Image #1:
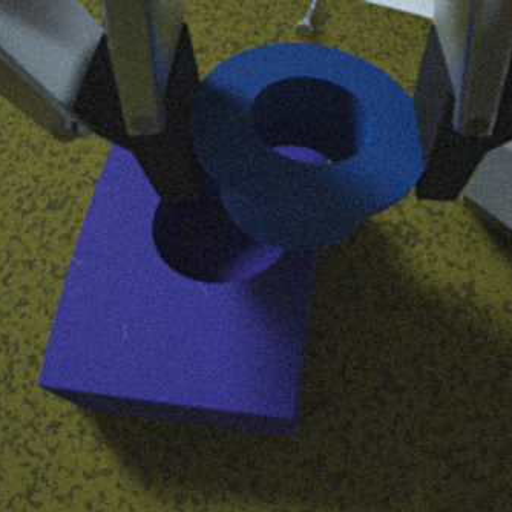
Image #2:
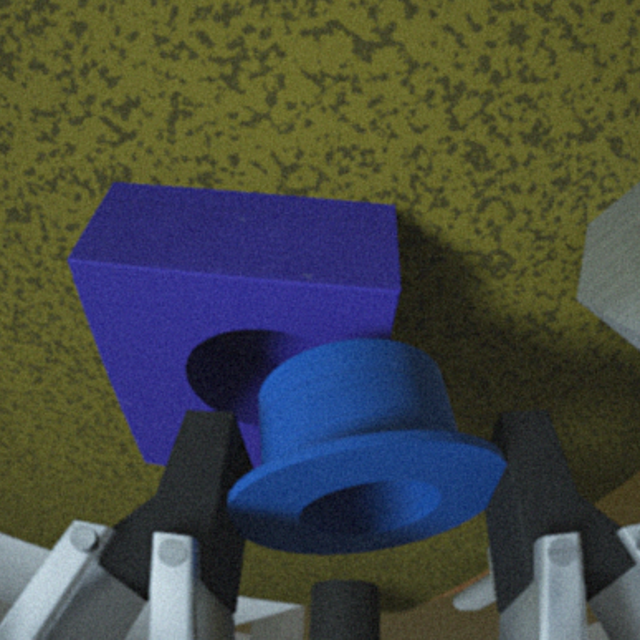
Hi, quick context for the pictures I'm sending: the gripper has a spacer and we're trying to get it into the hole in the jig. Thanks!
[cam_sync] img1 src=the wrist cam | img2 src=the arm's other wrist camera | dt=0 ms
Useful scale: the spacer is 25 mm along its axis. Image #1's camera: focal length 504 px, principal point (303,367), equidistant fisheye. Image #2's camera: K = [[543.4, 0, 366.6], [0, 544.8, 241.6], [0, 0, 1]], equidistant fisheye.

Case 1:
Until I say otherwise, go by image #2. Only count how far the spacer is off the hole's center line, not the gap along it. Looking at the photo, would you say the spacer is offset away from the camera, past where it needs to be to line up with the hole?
No
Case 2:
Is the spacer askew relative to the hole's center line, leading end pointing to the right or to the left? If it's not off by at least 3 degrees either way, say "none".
Left
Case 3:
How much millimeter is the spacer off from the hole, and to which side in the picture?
17.5 mm to the right
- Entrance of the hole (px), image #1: (222,217)
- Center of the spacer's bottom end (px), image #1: (295,184)
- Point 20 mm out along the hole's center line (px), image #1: (210,169)
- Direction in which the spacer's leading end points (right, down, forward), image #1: [-0.16, 0.26, 0.95]
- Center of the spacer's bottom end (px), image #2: (351,398)
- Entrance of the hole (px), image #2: (268,385)
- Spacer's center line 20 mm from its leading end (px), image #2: (366,487)
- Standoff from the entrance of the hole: 6.5 mm
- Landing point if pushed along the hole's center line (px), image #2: (351,372)
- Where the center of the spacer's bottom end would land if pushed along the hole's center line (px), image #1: (295,199)
